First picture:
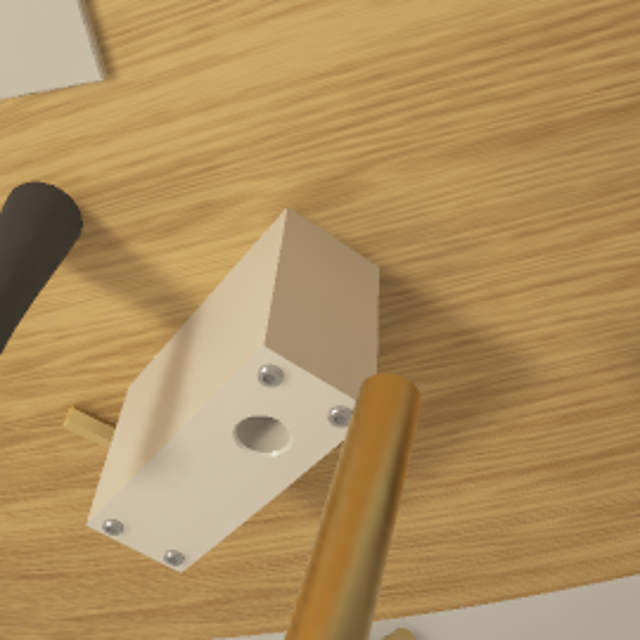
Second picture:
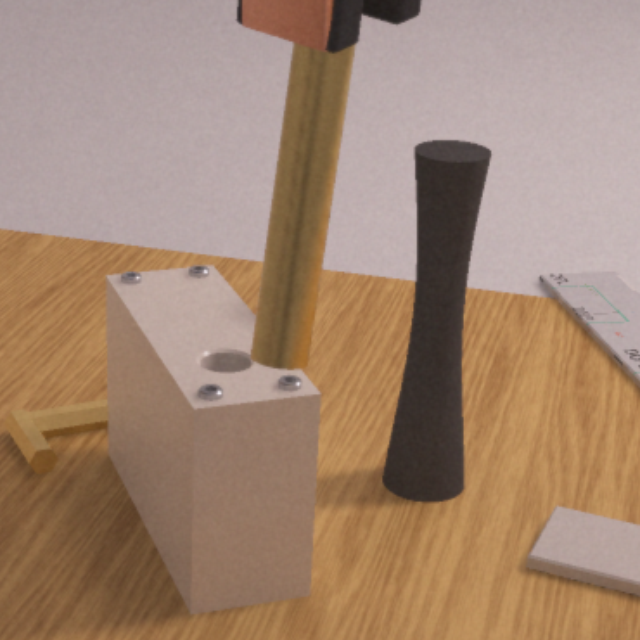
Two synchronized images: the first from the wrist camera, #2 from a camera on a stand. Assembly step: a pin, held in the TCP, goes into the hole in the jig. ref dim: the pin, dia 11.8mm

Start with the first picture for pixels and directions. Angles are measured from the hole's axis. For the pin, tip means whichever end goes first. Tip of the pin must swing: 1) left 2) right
1

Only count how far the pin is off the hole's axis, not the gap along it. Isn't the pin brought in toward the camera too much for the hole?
Yes

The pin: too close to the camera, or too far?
Too close

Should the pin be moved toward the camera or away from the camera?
away from the camera

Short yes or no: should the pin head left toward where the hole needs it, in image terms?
Yes
